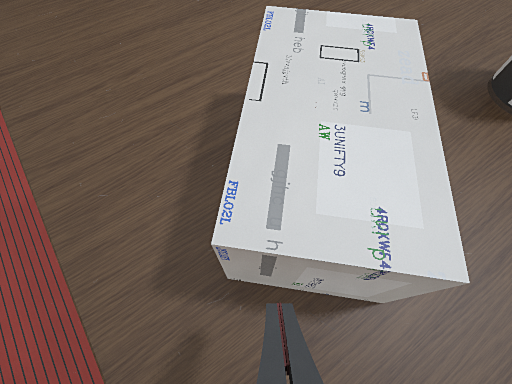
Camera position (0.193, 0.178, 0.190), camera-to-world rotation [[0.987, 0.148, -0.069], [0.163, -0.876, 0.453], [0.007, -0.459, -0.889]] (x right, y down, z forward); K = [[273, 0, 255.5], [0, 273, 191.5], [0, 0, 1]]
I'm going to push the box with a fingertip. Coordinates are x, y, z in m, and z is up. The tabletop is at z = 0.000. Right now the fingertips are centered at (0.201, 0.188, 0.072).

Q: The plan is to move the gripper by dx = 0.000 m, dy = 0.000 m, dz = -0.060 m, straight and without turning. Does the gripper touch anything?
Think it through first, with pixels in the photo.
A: Path of the gripper's tip: (278, 307) to (270, 315)
Height above the table: 0.072 m to 0.013 m
Nothing is in the way.
Answer: No.

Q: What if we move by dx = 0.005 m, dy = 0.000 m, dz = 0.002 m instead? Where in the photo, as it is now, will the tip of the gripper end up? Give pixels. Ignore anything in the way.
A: (291, 309)

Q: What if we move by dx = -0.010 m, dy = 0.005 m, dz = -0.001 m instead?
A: (256, 291)
